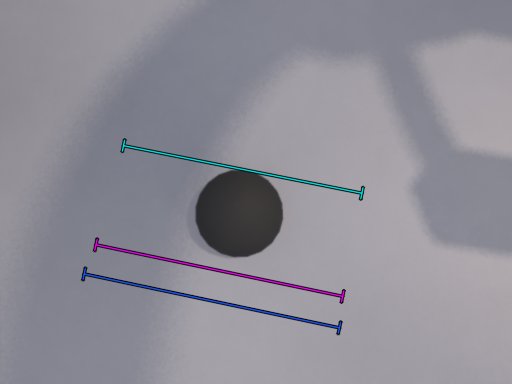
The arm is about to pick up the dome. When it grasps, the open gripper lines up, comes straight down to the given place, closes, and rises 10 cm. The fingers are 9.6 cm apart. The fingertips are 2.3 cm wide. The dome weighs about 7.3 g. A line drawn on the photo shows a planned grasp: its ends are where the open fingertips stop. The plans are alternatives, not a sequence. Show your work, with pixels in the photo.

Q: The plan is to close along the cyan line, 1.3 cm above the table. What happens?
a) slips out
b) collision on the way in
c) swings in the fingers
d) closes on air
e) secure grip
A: Open fingertips: (123, 145) and (361, 193)
Way in: clear.
The fingers overlap it by 0.5 cm from their tips.
They meet a corner or a slope.
That's too steep for friction to hold.
Answer: a

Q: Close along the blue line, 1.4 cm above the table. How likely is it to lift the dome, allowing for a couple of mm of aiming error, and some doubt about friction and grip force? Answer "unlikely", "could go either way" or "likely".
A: Open fingertips: (84, 273) and (339, 327)
Way in: clear.
Between the pads: nothing. They close 1.4 cm to the side of it.
Answer: unlikely
